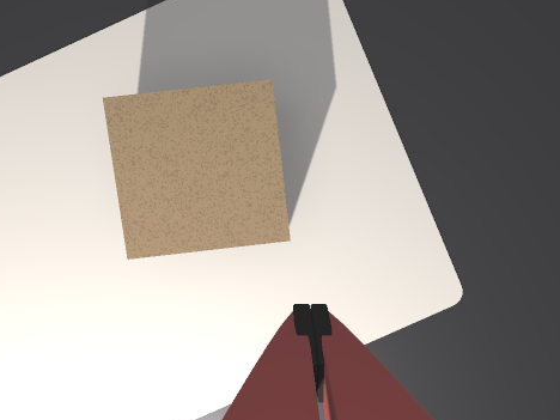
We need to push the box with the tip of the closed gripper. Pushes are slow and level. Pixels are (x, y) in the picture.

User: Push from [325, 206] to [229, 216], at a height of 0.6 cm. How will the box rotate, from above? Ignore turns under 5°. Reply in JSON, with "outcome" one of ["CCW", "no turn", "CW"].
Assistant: {"outcome": "CW"}
